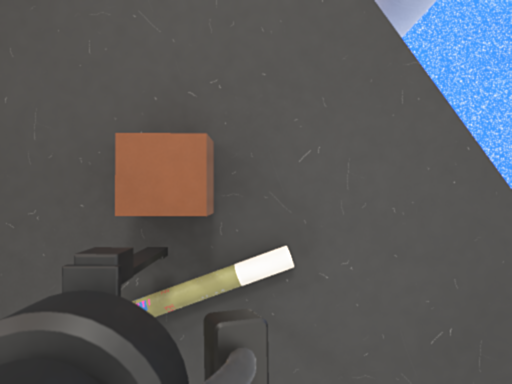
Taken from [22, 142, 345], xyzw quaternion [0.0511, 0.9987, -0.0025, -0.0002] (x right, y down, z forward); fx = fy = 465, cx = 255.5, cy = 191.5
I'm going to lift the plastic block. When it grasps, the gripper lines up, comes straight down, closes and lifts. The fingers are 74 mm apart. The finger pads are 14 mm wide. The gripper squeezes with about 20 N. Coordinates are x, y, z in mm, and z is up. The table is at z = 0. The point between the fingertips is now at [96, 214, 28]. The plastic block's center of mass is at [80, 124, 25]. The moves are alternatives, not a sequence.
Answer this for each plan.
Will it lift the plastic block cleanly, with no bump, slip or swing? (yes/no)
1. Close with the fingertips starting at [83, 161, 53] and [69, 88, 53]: no
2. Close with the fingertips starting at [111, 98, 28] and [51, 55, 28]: no
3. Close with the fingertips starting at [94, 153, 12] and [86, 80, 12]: yes
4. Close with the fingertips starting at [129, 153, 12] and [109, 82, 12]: no
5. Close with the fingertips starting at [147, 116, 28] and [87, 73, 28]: no
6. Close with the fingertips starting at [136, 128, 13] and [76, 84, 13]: no
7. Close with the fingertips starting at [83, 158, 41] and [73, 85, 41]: yes
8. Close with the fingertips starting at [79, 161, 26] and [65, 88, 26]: yes
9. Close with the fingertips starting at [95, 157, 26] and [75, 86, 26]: yes
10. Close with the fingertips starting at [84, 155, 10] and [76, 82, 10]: yes
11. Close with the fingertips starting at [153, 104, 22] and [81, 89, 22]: no
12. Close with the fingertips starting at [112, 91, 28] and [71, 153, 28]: no
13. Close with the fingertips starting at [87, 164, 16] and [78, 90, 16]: yes
